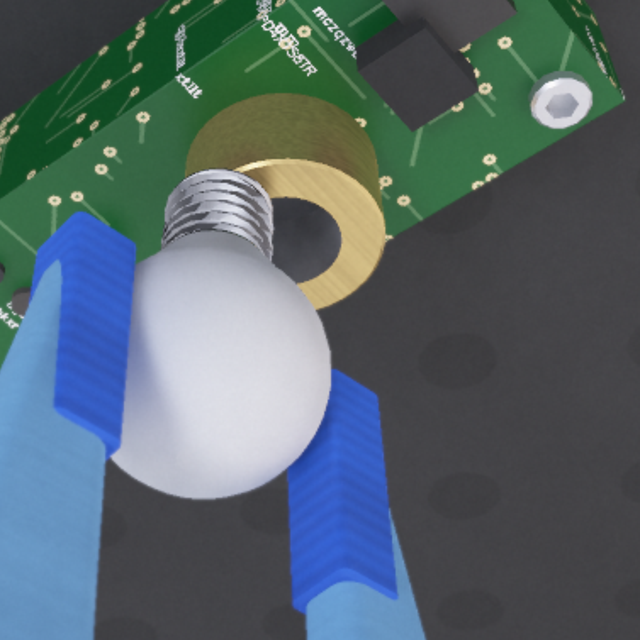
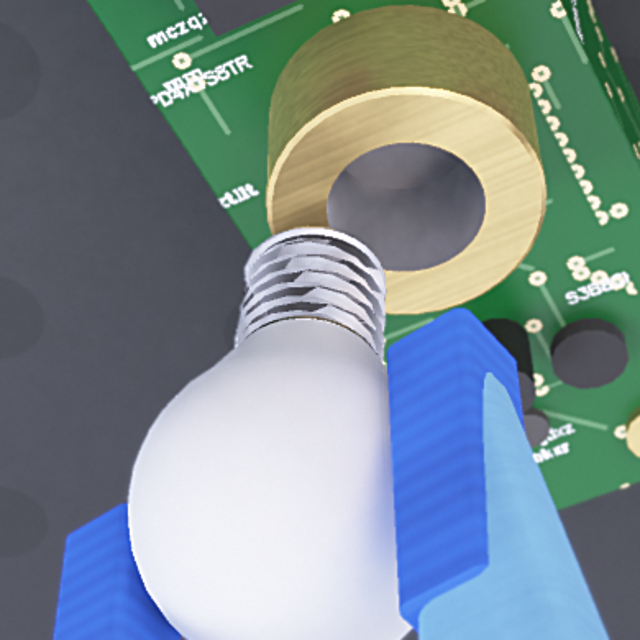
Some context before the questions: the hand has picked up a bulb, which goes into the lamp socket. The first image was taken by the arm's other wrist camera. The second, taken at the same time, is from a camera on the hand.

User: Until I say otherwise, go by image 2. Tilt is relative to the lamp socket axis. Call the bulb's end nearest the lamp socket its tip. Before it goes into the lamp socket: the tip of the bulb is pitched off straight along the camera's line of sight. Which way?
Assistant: Toward the lens

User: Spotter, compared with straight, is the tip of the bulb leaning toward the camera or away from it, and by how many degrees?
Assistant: Toward the camera, 2°

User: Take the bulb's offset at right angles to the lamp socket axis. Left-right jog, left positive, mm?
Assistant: -8 mm

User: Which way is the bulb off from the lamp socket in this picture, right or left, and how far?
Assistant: Left, 8 mm

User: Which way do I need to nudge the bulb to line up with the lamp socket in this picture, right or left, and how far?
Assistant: Right, 8 mm

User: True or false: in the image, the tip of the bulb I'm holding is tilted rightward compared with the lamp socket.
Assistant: True

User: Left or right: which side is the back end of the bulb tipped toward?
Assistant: Left

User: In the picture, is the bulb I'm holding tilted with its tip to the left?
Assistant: No

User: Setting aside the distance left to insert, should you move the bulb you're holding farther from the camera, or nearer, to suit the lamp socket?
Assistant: Nearer
